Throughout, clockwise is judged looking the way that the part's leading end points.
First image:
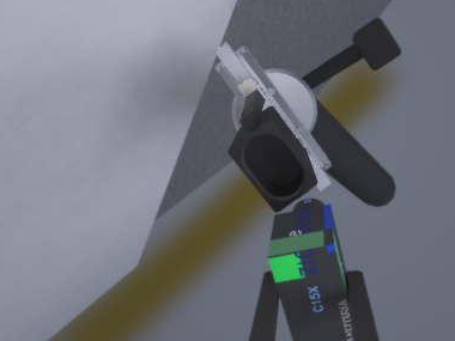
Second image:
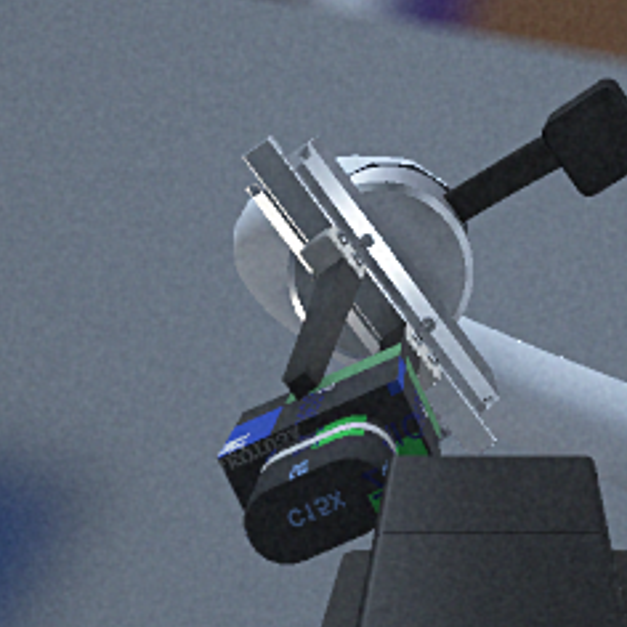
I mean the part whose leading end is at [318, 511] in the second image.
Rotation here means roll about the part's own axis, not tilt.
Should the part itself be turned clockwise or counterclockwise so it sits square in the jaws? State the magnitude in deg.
Clockwise, 12.0°
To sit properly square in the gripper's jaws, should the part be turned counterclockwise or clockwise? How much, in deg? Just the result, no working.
Clockwise, 12.0°
